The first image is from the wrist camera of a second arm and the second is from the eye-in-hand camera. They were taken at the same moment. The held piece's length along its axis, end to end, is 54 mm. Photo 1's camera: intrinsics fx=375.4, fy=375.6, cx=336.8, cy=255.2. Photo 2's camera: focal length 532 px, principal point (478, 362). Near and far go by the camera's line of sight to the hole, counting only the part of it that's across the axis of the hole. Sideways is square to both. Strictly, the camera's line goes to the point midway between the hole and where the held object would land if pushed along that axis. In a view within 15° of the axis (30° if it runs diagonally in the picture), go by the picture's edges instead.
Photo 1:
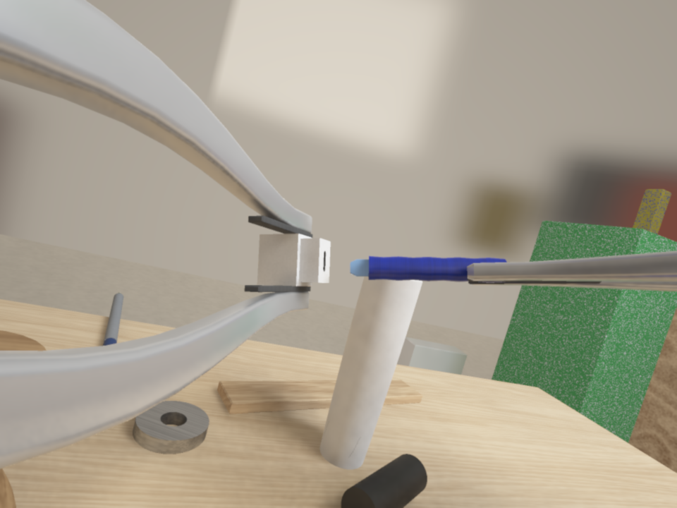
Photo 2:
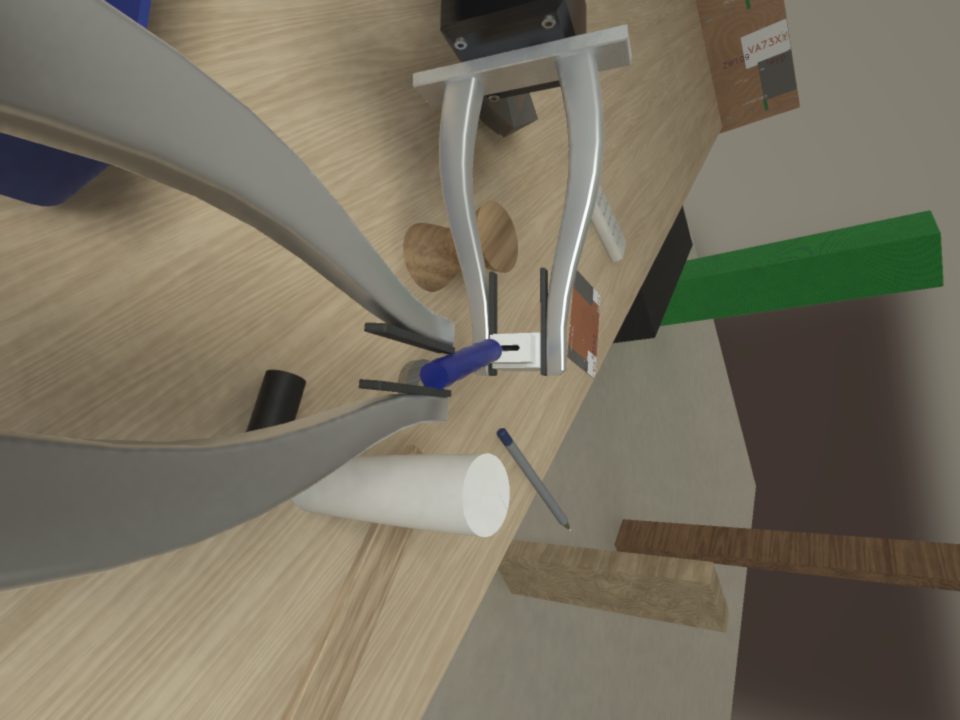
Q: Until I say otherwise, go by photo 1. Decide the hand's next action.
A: Swing the held piece's back end 15° towards the camera, pivoting on its tip. Twist it 13° counterclockwise, as seen from its back end. Move the held piece 2.2 mm up in the image and 0.9 mm towards the camera. Then push it straight in.

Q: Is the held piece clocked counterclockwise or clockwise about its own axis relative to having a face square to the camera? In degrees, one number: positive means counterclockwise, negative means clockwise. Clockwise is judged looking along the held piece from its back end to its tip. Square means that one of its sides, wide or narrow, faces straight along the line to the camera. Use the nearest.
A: -16

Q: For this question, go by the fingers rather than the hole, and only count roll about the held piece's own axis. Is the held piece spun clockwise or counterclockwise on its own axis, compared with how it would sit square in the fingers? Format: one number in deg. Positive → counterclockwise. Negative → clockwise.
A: -9
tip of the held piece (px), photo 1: (350, 267)
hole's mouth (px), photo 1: (324, 261)
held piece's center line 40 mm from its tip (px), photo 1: (463, 269)
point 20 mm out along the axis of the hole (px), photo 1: (377, 261)
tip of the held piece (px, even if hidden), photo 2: (495, 347)
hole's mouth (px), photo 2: (509, 348)
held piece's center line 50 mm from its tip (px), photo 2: (439, 373)
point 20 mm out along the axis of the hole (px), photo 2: (492, 340)
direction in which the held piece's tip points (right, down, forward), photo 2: [0.33, -0.17, 0.93]
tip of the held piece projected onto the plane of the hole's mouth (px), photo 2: (504, 350)
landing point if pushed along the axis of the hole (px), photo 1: (325, 267)

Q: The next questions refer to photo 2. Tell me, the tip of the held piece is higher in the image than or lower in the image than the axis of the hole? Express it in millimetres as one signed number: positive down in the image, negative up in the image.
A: 1.7

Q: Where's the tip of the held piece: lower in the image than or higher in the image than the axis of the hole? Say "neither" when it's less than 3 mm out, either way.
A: neither
